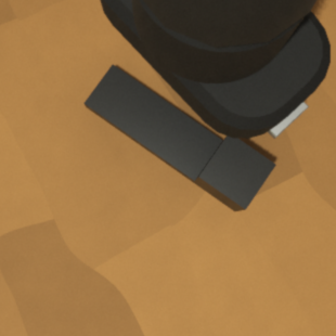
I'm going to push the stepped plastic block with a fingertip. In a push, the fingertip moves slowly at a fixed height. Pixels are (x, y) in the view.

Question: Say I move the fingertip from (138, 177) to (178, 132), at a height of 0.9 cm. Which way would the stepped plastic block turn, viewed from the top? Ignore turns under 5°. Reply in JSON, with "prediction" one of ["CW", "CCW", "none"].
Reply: {"prediction": "CW"}
